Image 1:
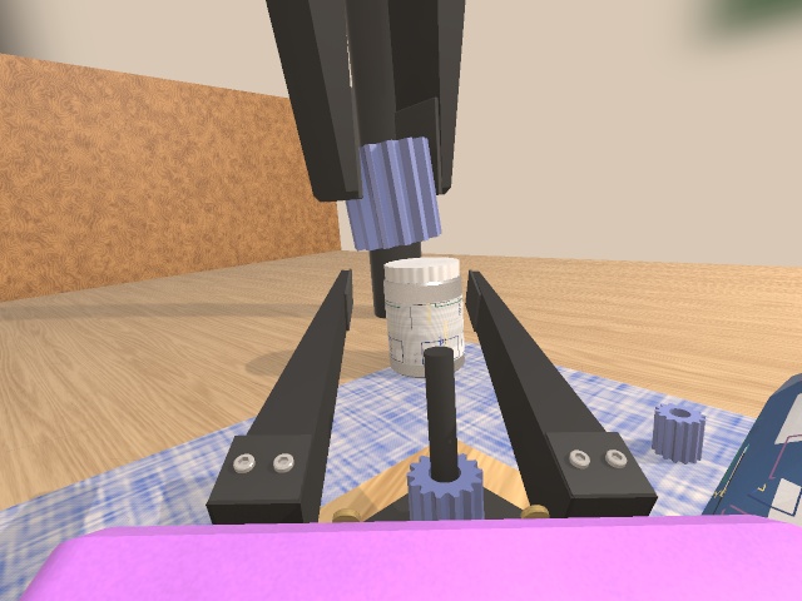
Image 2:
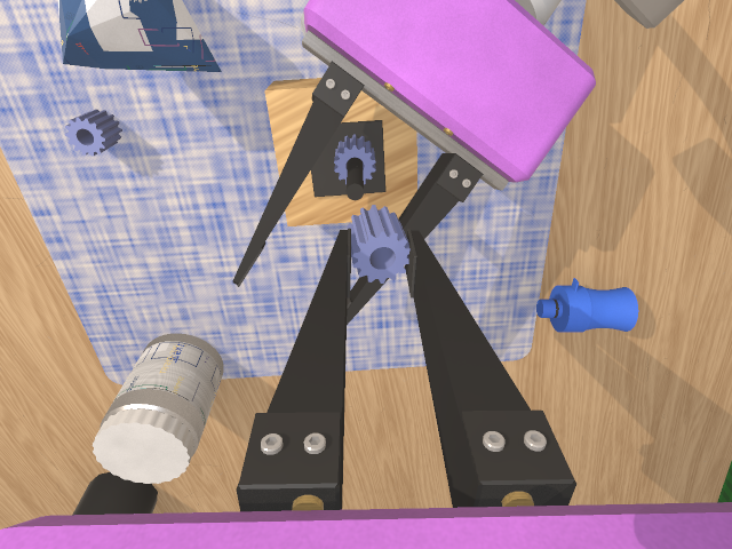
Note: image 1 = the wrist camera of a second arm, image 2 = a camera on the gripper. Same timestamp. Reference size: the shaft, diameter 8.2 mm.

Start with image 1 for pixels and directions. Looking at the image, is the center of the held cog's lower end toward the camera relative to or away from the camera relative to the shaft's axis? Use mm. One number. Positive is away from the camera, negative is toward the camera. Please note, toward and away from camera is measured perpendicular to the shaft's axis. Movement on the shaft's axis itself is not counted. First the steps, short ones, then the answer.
Image 1: leading end at [398, 241], shaft at [438, 351]
Image 2: leading end at [373, 229], shaft at [355, 192]
Let g be the gap along the axis, d the offset away from image 1's camera, and s the offset to the right in image 1
s ≈ -8.9 mm
In image 1 it looks 28.5 mm out along the axis: 0.94 g + 0.34 d + 0.01 s = 28.5
In image 2 it looks 15.3 mm out along the axis: 0.36 g + 0.74 d - 0.57 s = 15.3
Solving: g = 30.8 mm, d = -1.2 mm
=> -1.2

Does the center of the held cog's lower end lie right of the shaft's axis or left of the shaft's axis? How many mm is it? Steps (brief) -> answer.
Leading end at [398, 241], shaft at [438, 351]
Gap along the axis ≈ 30.8 mm
Pushed straight on, it lands at [406, 354]
Its miss has a component of 32.2 px left
Scale that way ≈ 3.64 px/mm
Offset = 32.2 / 3.64 = 8.8 mm
=> left, 8.8 mm

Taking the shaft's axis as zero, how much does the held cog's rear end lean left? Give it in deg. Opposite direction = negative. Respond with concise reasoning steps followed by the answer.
Leading end at [398, 241]
20 mm back along its center line: [383, 160]
If it were straight, that would be at [392, 159]
The difference has a component of 9.0 px left
At about 4.09 px/mm, that's 9.0 / 4.09 = 2.2 mm
Its rear end leans asin(2.2 / 20) = 6° that way, so its leading end points right
=> 6

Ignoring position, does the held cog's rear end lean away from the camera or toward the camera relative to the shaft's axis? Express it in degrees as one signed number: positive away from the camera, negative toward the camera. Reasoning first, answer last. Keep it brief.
If it were straight, the held cog would be seen about 85° from end-on
It's seen about 84° from end-on
Its rear end leans 85 - 84 = 1° toward the camera, so its leading end points away from the camera
=> -1
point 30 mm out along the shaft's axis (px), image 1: [432, 241]
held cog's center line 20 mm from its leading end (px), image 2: [381, 254]
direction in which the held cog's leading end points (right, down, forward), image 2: [-0.15, -0.54, 0.83]
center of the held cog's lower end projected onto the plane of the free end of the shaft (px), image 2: [371, 201]

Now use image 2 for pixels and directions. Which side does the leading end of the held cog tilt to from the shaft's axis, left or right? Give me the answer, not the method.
left

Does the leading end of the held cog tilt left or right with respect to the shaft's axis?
left

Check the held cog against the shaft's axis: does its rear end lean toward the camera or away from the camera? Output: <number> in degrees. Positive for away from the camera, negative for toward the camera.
2

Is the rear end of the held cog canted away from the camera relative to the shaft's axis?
yes
